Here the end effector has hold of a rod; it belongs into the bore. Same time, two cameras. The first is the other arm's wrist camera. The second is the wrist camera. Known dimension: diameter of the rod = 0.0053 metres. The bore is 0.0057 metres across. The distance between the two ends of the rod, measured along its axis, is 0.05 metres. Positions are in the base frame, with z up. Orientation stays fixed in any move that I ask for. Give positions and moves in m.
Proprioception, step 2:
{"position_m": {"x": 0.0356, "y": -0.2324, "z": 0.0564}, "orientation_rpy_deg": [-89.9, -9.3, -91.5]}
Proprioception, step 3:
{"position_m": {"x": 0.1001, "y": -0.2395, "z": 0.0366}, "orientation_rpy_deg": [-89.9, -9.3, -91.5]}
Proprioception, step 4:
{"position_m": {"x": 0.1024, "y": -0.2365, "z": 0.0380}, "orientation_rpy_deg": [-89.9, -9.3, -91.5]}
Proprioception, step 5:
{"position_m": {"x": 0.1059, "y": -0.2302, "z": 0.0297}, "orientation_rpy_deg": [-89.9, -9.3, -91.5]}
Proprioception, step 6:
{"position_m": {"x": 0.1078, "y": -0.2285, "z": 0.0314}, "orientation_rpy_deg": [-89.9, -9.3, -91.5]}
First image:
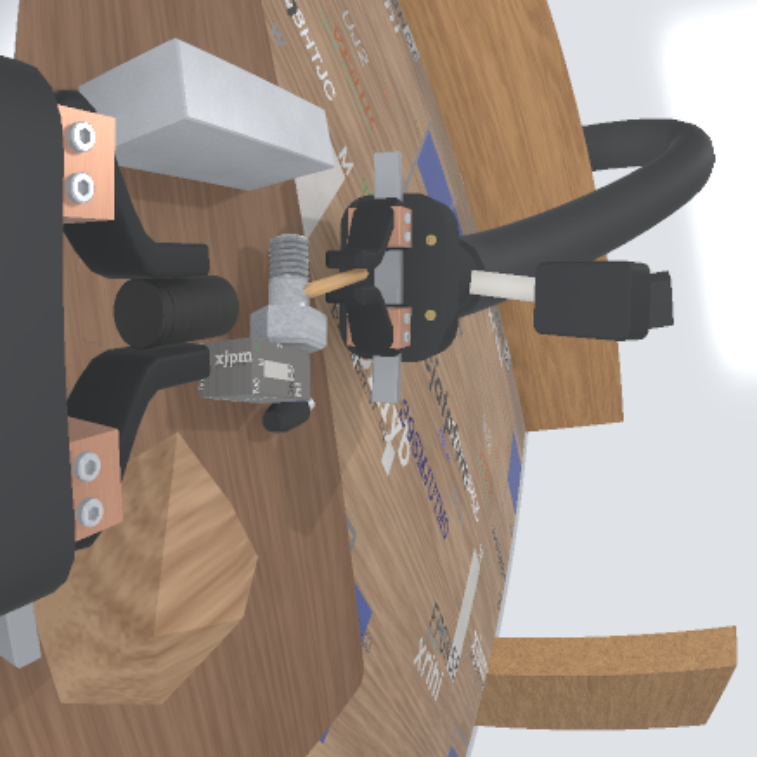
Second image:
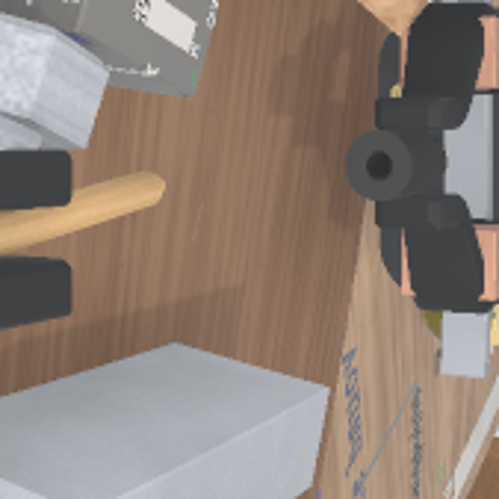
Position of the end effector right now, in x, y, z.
{"x": 0.1078, "y": -0.2285, "z": 0.0314}
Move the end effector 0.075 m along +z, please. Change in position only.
{"x": 0.0000, "y": 0.0000, "z": 0.0750}
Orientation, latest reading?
[-89.9, -9.3, -91.5]
